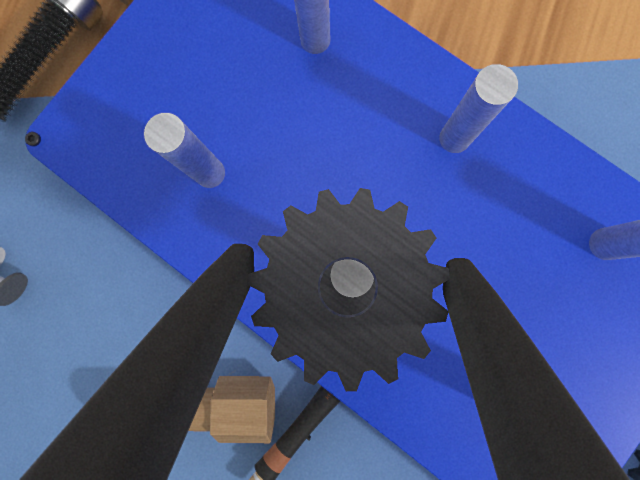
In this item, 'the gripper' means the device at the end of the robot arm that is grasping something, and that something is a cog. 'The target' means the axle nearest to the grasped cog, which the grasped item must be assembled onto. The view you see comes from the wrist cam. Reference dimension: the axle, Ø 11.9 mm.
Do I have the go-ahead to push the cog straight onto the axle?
No. Move the cog 1.8 mm to the right and 3.2 mm toward the top of the picture. Then guide it straight on.
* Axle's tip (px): (352, 275)
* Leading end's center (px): (347, 287)
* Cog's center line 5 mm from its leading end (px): (347, 287)
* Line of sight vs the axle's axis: 2 deg
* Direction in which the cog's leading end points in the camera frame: [0.06, 0.10, 0.99]
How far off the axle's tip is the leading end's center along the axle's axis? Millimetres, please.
Hard to tell from nearly end-on: probably 22 to 35 mm. A look from the side would help.
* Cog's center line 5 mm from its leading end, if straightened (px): (348, 287)
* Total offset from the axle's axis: 3.7 mm
